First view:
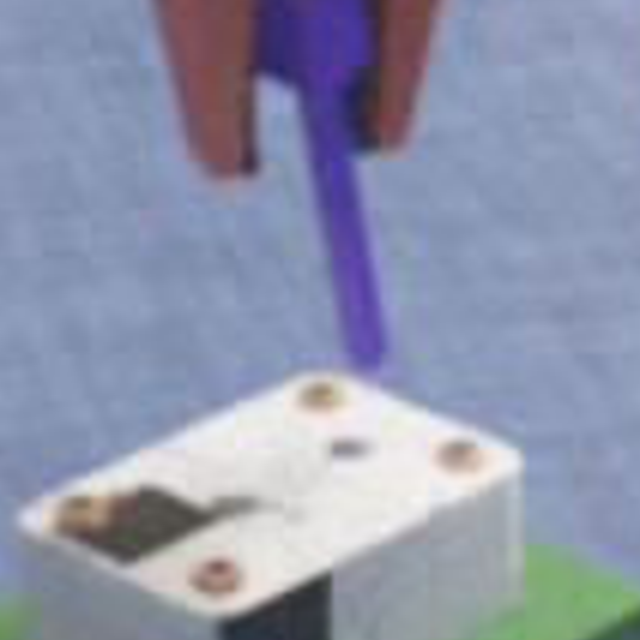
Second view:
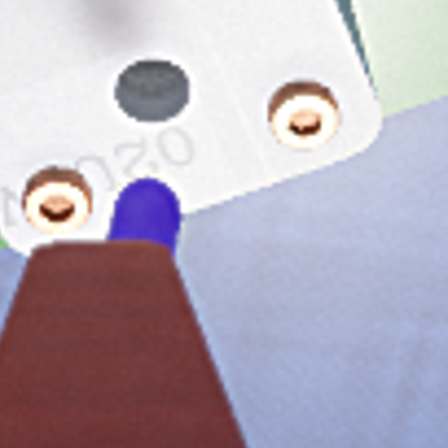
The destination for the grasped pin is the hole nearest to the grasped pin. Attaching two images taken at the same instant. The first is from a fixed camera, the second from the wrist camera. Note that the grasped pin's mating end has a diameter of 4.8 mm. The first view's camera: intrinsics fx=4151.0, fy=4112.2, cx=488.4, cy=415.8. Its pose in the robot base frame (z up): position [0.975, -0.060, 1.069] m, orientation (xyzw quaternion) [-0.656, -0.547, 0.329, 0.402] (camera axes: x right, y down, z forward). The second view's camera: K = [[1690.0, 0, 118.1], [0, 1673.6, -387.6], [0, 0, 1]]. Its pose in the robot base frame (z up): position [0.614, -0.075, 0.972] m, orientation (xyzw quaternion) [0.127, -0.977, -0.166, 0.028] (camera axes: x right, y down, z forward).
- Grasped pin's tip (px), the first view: x=369, y=367
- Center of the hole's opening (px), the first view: x=349, y=449
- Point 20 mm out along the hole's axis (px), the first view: x=348, y=280
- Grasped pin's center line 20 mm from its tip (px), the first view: x=341, y=218
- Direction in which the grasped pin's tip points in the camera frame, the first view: [0.12, 0.76, 0.63]
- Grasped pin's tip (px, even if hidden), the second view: x=150, y=197
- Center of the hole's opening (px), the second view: x=153, y=91
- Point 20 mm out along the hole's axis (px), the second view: x=163, y=276
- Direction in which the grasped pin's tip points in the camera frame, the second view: [0.12, -0.12, 0.98]
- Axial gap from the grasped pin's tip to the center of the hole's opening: 9.5 mm
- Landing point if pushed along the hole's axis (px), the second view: x=147, y=115
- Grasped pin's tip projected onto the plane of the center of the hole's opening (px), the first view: x=370, y=446

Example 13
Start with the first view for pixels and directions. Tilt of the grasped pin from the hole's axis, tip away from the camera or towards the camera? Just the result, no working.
Away

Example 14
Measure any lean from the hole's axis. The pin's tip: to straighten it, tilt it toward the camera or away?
Toward, by 12°.

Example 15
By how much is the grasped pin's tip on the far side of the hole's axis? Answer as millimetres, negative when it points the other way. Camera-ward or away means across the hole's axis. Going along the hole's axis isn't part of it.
+0.5

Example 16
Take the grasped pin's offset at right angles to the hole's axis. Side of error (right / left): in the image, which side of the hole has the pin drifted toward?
Right

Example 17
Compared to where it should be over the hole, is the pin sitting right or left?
right

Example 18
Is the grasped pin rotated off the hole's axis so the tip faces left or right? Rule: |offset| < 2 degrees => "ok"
Right

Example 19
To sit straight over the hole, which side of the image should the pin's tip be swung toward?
Left
